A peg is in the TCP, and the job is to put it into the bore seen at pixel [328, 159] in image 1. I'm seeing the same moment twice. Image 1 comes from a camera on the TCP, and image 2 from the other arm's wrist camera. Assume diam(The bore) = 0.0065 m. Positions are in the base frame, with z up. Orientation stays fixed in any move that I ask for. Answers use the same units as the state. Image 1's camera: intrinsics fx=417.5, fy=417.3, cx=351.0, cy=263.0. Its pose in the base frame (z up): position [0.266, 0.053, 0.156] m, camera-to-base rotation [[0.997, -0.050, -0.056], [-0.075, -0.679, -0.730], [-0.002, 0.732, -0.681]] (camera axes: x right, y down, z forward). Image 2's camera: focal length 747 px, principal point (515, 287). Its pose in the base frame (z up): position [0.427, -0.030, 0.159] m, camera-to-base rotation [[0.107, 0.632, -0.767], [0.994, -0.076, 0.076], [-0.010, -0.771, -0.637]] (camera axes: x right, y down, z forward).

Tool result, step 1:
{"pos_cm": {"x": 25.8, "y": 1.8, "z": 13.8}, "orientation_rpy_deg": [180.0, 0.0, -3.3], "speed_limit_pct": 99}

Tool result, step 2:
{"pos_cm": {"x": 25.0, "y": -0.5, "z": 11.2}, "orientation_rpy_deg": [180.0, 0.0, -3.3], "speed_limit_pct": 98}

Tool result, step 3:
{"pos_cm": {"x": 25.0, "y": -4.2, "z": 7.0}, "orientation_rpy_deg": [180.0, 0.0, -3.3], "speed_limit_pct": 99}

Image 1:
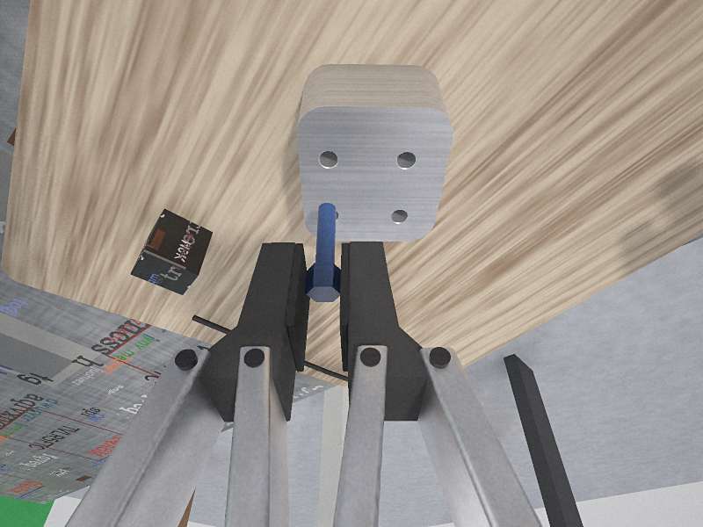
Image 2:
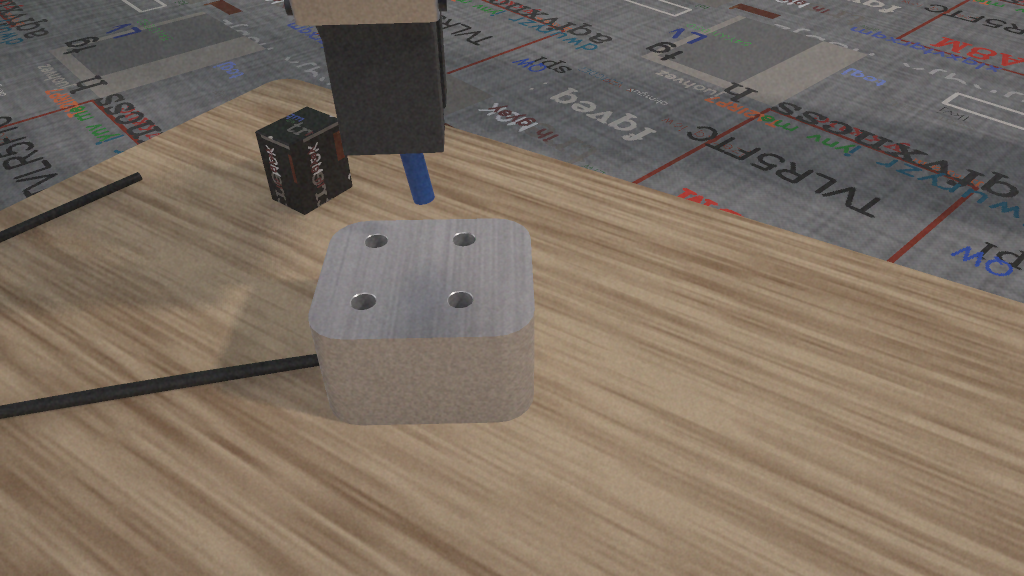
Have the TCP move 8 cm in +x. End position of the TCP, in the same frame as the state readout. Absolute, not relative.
{"x": 33.0, "y": -4.2, "z": 7.0}

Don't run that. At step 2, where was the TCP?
{"x": 25.0, "y": -0.5, "z": 11.2}

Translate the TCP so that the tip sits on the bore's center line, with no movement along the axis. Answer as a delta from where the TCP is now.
{"x": 0.1, "y": 1.0, "z": 0.0}

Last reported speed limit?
99%
